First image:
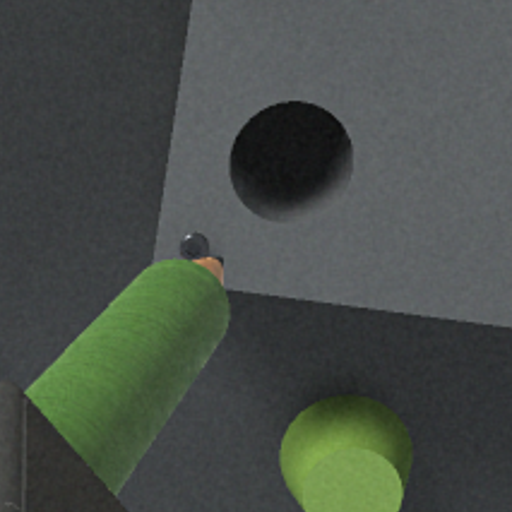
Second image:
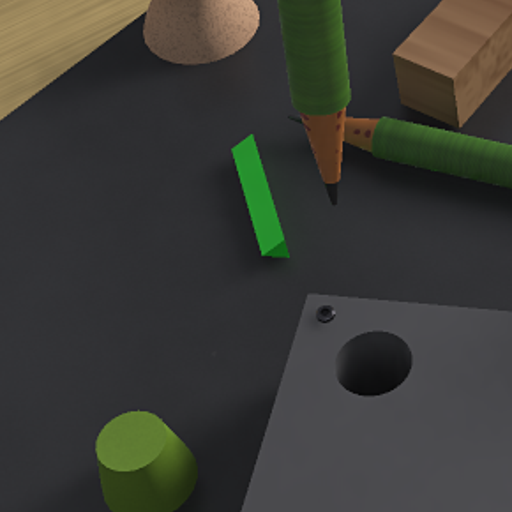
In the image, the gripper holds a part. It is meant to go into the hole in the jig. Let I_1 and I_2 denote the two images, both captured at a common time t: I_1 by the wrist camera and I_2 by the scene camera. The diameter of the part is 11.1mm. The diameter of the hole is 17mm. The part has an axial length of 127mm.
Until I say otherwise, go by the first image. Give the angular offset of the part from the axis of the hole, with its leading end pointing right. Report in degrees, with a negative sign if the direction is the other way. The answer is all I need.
9.2
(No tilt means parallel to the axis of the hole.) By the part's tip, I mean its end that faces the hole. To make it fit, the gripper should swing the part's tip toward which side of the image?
Left
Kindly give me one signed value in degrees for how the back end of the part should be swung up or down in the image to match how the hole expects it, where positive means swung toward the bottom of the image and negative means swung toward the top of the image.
+2.0°
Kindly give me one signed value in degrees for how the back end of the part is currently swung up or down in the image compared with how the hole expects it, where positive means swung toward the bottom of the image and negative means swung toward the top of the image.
-2.0°
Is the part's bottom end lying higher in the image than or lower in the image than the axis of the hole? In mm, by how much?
3 mm lower
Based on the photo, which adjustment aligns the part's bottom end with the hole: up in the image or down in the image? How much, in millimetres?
3 mm up
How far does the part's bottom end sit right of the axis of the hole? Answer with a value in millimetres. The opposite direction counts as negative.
-10
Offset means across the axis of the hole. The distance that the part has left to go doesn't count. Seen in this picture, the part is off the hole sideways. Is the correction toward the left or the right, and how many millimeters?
Toward the right, 10 mm
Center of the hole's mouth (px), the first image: (291, 163)
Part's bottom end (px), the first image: (218, 260)
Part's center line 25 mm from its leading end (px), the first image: (179, 307)
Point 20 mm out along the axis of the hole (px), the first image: (296, 193)
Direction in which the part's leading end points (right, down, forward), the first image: [0.30, -0.35, 0.89]
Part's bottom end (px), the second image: (334, 203)
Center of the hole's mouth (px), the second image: (373, 363)
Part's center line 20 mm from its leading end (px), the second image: (324, 125)
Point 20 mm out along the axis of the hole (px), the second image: (360, 309)
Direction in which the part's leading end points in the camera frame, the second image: [-0.03, 0.76, 0.65]
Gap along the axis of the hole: 43 mm
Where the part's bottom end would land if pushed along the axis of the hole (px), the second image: (363, 327)
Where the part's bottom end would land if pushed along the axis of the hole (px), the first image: (220, 185)
